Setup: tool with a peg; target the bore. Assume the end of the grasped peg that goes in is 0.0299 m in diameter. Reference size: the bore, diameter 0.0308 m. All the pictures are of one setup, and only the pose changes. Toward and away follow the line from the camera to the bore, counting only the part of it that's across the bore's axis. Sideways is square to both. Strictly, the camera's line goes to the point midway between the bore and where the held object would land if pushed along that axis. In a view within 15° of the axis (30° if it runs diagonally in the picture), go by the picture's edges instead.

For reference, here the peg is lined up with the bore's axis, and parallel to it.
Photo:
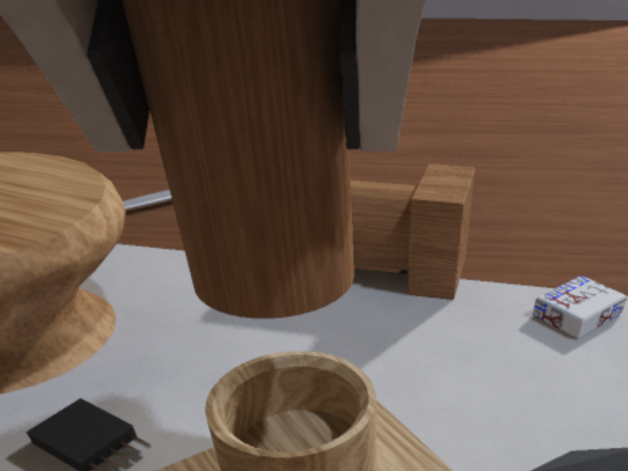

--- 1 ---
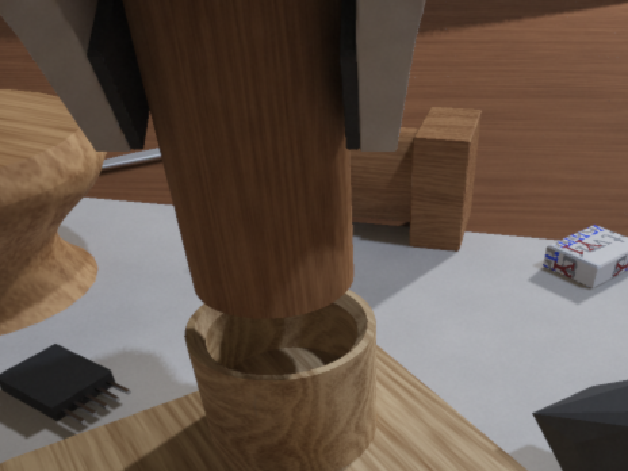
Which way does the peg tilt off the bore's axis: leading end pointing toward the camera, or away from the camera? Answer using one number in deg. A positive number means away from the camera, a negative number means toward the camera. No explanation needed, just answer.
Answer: 0
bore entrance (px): (281, 323)

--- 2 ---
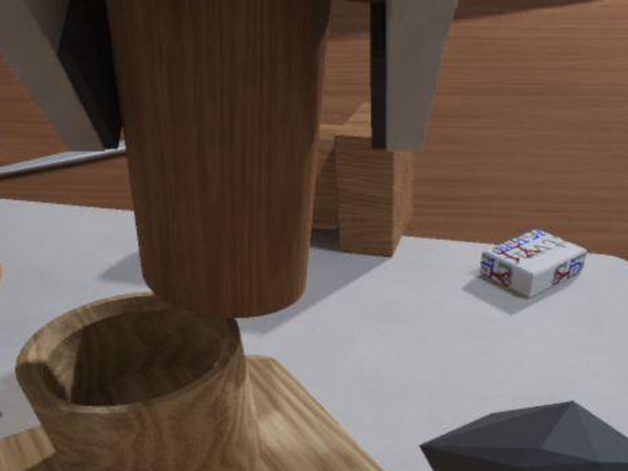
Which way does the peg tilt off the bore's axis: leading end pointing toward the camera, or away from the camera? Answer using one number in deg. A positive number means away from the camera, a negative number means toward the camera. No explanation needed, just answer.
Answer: 5
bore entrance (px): (131, 344)

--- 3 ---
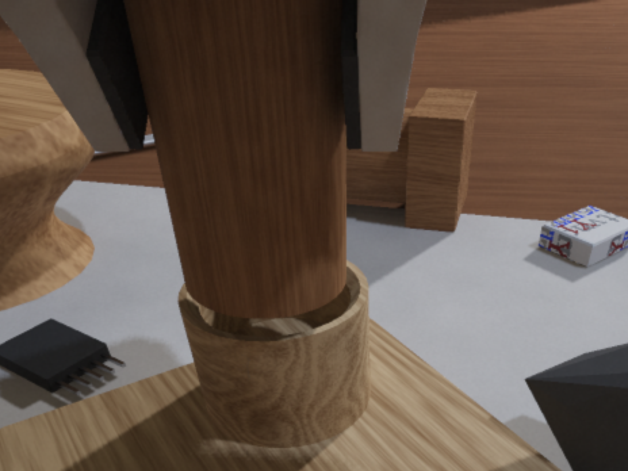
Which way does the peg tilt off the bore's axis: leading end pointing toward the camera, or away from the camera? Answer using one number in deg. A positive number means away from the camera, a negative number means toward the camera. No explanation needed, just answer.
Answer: 1
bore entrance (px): (274, 289)

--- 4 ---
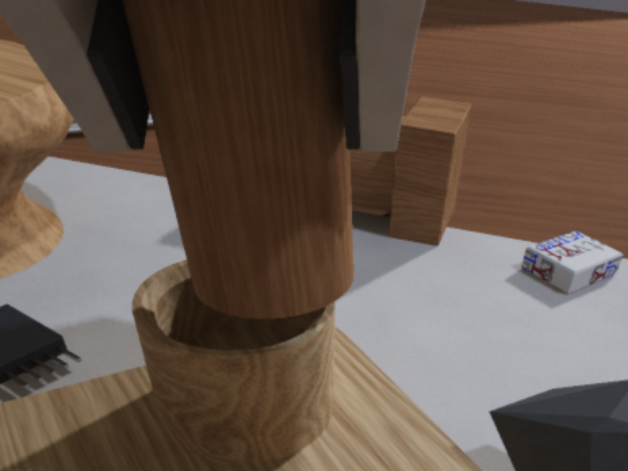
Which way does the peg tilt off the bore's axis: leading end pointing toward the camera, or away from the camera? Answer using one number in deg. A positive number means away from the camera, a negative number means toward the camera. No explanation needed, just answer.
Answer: -1
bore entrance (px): (236, 298)

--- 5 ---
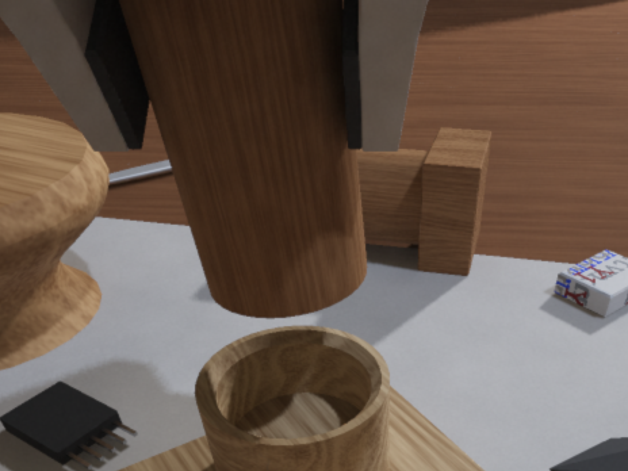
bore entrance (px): (293, 378)

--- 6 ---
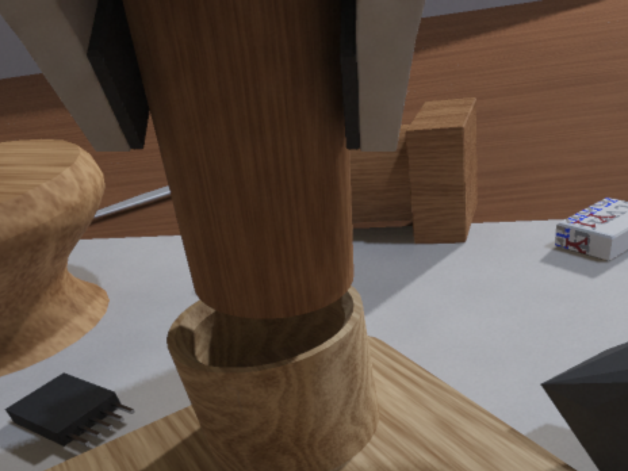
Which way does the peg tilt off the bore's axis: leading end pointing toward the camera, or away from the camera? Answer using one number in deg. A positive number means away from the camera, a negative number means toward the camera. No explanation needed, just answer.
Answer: 4
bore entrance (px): (264, 317)

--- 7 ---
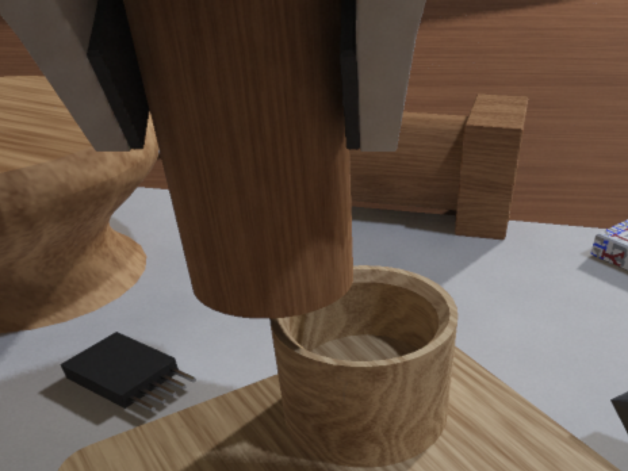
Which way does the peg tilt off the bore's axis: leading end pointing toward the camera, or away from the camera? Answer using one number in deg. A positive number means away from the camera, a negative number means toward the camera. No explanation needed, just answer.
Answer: -2
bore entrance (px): (363, 310)
